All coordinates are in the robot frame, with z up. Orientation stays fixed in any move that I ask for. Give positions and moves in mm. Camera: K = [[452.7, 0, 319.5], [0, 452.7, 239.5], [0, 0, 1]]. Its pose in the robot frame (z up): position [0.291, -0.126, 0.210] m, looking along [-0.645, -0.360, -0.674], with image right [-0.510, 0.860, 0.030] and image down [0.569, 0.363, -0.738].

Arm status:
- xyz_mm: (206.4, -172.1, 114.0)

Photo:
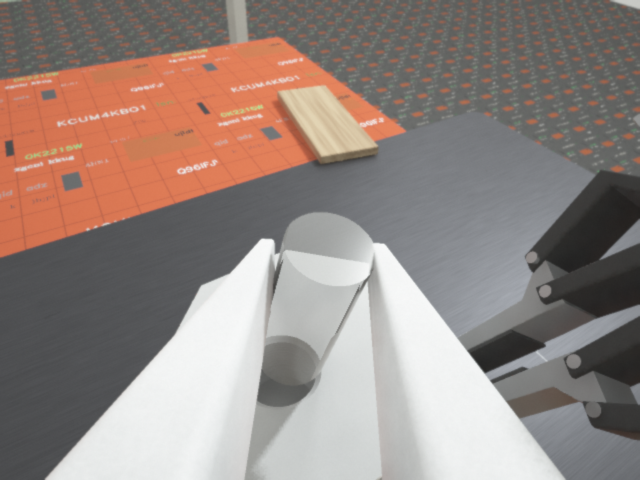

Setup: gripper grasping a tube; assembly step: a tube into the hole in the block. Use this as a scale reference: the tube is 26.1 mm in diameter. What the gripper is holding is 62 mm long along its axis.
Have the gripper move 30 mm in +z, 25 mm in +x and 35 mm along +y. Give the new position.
(231.4, -137.1, 144.0)
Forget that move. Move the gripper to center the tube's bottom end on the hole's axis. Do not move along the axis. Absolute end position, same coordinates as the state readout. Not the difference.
(211.5, -173.7, 114.0)
